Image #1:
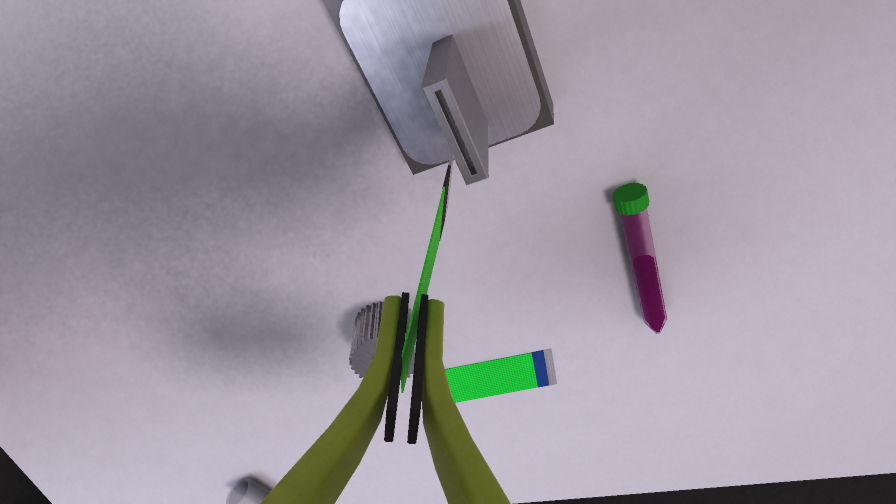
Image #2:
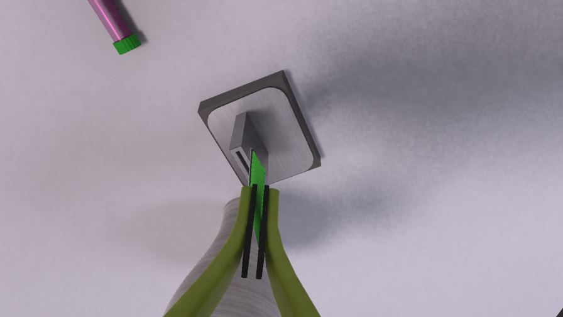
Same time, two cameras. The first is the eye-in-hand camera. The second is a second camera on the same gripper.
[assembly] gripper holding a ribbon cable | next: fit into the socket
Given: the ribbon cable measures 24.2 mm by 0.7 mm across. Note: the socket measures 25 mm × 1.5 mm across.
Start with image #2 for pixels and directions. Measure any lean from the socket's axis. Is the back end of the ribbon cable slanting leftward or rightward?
It slants rightward.

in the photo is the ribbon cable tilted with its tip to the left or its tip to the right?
left

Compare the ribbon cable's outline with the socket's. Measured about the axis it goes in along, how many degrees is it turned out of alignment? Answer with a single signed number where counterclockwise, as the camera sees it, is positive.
-30 degrees

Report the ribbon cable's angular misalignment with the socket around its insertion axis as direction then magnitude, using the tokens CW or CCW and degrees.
CW 30

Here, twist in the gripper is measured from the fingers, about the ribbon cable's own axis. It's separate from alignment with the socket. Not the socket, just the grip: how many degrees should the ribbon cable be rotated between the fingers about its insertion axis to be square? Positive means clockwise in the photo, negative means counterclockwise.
2°

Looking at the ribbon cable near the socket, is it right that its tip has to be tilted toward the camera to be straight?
Yes

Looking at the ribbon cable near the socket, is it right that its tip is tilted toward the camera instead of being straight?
No

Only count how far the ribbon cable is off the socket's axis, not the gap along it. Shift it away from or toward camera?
Away

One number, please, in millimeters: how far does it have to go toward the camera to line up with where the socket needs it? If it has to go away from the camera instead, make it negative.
-7.2 mm

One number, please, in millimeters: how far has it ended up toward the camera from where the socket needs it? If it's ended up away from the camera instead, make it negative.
+7.2 mm
